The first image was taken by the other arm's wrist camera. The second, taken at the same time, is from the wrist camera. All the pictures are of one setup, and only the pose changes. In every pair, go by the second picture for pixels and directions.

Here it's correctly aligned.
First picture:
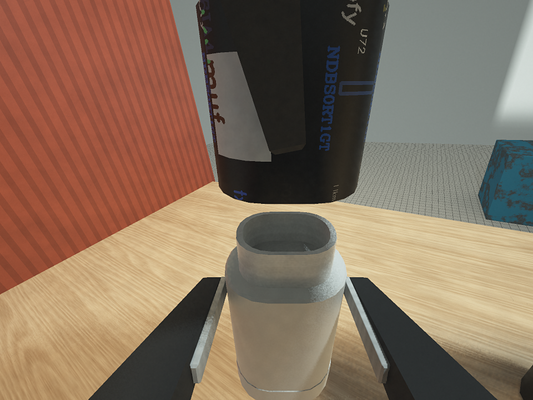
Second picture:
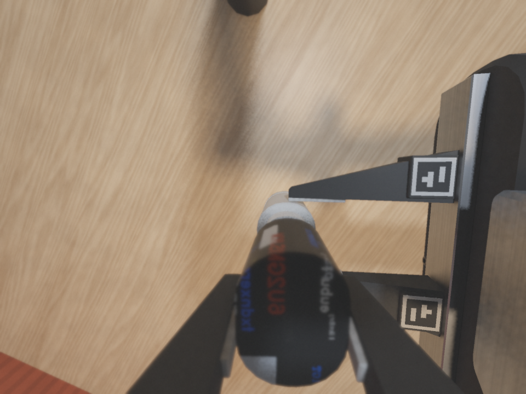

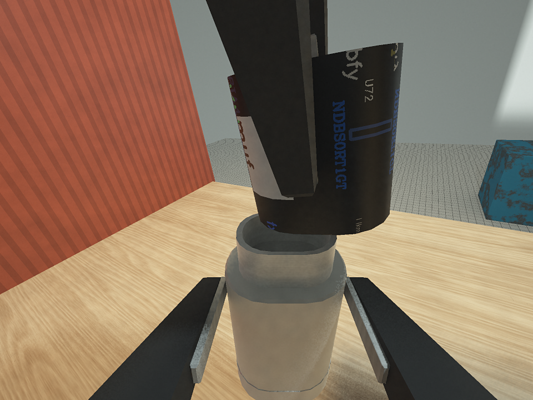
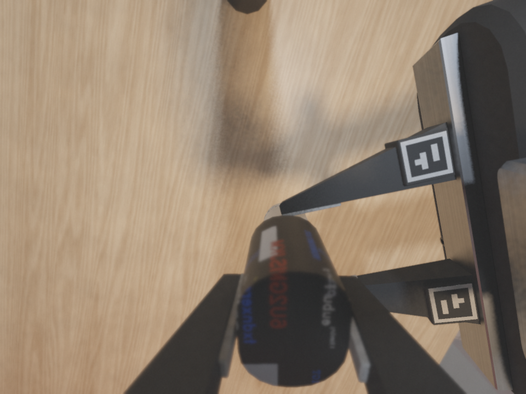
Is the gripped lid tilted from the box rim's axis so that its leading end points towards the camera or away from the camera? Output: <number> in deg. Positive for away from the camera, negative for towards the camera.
-9
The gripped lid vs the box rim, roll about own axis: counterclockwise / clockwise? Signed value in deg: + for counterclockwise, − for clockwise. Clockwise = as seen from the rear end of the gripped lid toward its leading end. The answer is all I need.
-15
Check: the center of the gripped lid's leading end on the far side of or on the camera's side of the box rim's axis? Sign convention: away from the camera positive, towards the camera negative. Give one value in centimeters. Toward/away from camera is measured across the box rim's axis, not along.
-0.83
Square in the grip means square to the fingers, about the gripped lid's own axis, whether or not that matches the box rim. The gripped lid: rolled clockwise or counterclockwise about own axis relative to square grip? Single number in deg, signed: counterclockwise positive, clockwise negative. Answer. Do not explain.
0
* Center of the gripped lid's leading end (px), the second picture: (285, 256)
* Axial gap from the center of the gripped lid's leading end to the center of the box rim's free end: 0.74 cm

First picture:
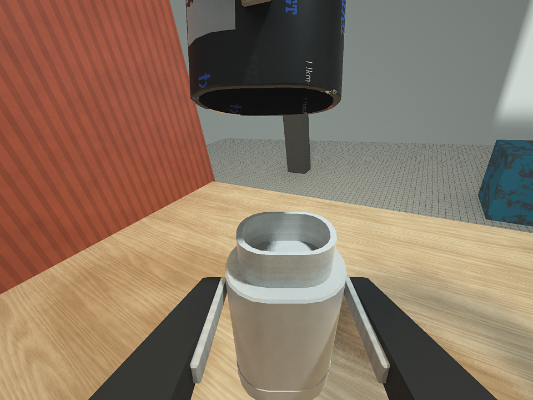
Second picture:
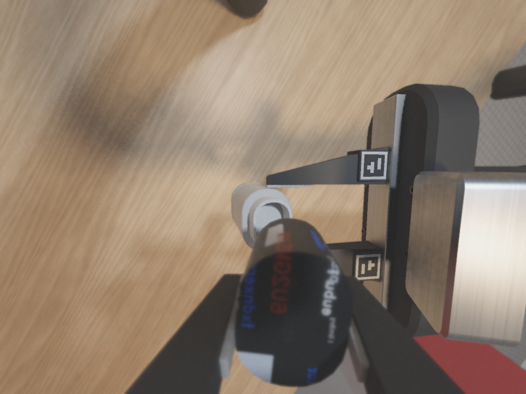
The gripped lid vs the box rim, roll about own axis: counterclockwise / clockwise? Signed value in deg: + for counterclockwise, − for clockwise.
-5
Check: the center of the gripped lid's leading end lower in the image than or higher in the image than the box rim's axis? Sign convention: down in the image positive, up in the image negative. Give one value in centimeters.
0.46
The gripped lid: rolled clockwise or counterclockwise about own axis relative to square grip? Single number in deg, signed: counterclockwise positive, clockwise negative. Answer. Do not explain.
-5
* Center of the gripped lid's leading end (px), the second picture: (288, 261)
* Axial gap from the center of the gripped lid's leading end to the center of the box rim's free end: 3.06 cm

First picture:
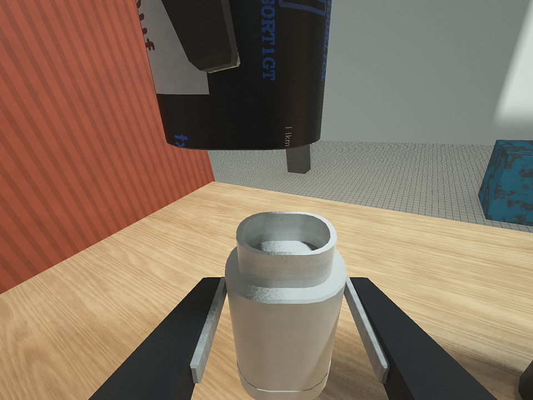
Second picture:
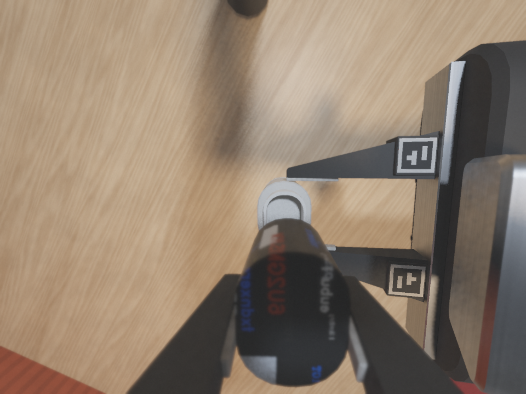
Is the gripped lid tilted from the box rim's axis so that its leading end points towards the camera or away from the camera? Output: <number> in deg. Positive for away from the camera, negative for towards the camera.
0
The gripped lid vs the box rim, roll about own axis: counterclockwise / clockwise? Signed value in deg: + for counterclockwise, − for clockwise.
0
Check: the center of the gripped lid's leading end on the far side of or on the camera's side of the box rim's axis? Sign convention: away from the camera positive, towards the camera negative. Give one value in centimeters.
0.91
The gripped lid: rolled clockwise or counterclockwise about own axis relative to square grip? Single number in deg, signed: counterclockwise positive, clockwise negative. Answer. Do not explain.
0
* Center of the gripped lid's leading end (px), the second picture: (287, 261)
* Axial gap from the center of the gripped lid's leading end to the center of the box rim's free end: 2.47 cm
